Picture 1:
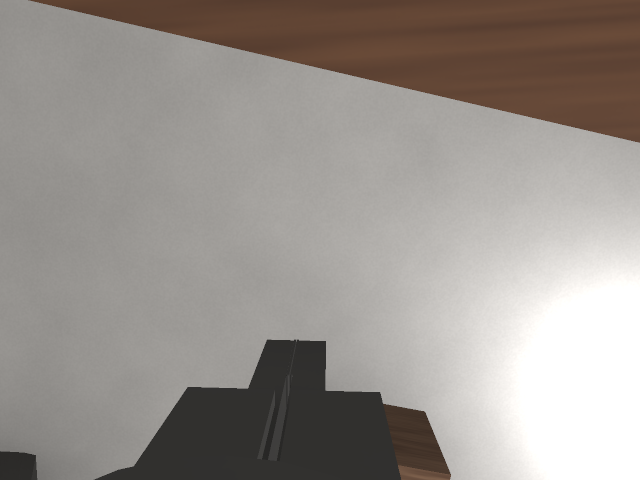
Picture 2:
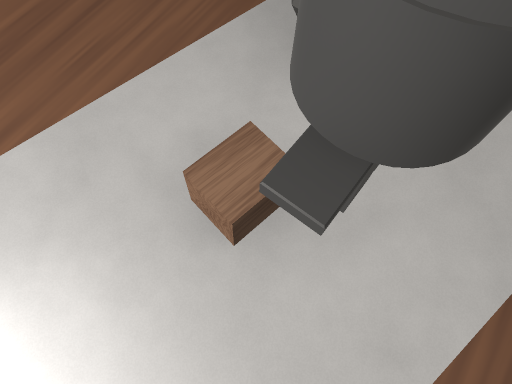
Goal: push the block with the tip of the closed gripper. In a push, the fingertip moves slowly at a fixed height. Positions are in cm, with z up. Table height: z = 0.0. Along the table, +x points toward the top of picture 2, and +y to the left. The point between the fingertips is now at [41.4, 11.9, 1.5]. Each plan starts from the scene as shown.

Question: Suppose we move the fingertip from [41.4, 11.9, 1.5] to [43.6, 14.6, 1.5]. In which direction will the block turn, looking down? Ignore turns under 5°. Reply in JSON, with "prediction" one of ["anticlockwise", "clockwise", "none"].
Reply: {"prediction": "anticlockwise"}

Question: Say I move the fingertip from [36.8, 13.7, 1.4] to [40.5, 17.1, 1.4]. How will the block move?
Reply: It slides, and turns clockwise by about 30° (seen from above).

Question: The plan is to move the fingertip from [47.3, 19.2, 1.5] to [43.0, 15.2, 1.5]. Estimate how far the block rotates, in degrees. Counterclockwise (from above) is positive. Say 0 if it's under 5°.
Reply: -24

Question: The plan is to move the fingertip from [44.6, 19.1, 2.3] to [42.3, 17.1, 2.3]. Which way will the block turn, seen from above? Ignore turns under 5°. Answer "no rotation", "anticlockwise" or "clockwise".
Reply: anticlockwise

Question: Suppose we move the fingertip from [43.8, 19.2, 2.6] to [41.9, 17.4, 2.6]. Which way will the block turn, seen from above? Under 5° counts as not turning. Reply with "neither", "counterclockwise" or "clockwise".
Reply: counterclockwise

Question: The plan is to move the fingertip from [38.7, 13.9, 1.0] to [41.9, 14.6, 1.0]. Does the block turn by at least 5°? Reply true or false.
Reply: true

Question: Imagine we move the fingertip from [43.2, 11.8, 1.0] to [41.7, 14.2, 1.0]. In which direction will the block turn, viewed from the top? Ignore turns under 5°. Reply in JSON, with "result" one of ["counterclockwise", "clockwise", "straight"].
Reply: {"result": "clockwise"}

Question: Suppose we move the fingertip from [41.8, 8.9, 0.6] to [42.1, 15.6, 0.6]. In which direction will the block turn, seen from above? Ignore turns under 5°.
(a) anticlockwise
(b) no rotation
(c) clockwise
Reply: a
